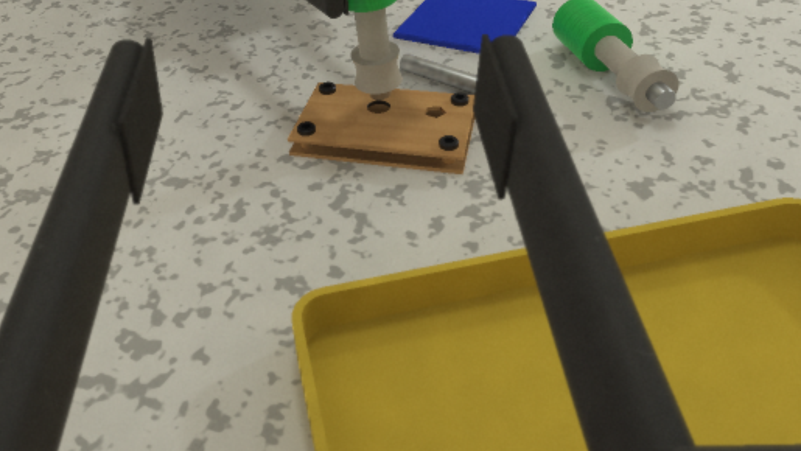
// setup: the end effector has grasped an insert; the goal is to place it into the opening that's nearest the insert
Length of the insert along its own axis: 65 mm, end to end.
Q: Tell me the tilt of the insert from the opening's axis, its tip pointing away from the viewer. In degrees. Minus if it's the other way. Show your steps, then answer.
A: If it were straight, the insert would be seen about 58° from end-on
It's seen about 56° from end-on
Its tail end leans 58 - 56 = 2° toward the viewer, so its tip points away from the viewer
Answer: +2
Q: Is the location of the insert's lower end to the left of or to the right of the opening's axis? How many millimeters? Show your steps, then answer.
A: Tip at (380, 94), opening at (378, 106)
Gap along the axis ≈ 6.3 mm
Pushed straight in, it lands at (380, 108)
Its miss has a component of 2.3 px to the right
Scale that way ≈ 2.74 px/mm
Offset = 2.3 / 2.74 = 0.8 mm
Answer: Right, 0.8 mm
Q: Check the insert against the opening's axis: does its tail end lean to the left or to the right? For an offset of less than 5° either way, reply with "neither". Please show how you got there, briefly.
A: Tip at (380, 94)
30 mm back along its center line: (371, 21)
If it were straight, that would be at (376, 19)
The difference has a component of 5.3 px to the left
At about 2.94 px/mm, that's 5.3 / 2.94 = 1.8 mm
Its tail end leans asin(1.8 / 30) = 3° that way, so its tip points to the right
Answer: neither
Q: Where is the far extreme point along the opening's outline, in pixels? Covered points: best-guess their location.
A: (378, 100)
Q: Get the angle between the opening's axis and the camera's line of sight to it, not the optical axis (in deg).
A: 57°
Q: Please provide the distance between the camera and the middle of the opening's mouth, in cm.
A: 28.7 cm
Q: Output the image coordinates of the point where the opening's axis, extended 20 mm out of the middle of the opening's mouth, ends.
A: (376, 59)
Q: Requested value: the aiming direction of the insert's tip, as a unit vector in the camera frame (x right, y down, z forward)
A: [0.14, 0.83, 0.53]
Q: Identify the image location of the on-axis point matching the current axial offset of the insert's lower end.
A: (377, 92)
